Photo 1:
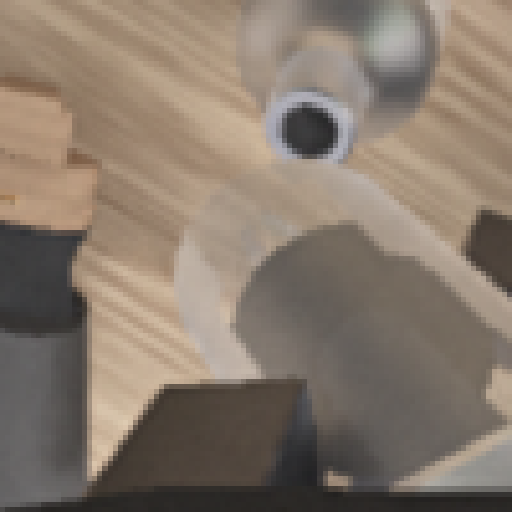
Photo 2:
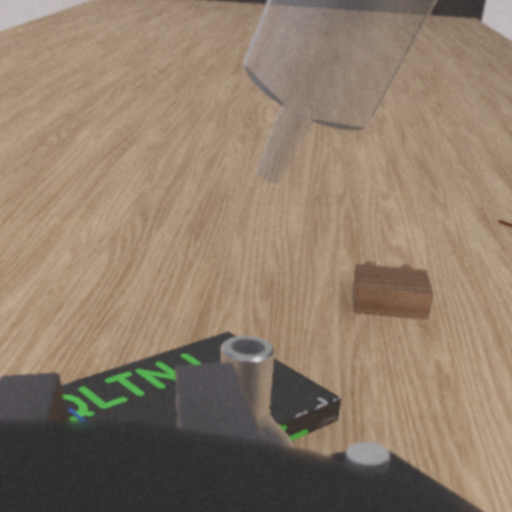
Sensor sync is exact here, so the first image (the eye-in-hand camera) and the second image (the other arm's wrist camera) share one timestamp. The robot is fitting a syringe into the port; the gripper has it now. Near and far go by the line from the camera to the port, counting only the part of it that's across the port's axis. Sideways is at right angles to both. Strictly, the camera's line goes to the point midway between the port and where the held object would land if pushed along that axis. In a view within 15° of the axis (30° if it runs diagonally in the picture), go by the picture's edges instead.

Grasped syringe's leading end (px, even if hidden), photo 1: (265, 236)
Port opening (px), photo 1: (309, 131)
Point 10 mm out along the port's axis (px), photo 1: (295, 171)
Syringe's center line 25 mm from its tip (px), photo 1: (335, 317)
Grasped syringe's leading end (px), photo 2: (269, 175)
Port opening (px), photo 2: (247, 346)
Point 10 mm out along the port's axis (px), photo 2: (251, 291)
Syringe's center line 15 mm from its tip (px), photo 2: (312, 81)
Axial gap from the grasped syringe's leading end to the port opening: 28.3 mm
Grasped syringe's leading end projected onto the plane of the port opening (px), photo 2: (256, 344)
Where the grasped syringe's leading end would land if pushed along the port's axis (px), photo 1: (307, 115)
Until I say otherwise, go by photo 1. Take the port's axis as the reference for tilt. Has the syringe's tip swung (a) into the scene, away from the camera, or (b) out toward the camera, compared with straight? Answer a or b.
a
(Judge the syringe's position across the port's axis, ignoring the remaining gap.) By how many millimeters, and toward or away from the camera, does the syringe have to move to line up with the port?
1.6 mm away from the camera.
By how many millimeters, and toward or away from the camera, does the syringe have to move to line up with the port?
1.6 mm away from the camera.
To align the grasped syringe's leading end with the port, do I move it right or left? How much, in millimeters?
0.6 mm right
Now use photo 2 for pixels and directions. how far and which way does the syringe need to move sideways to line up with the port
1.4 mm left
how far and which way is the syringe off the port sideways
1.4 mm right
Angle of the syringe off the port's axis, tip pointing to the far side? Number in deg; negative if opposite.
12
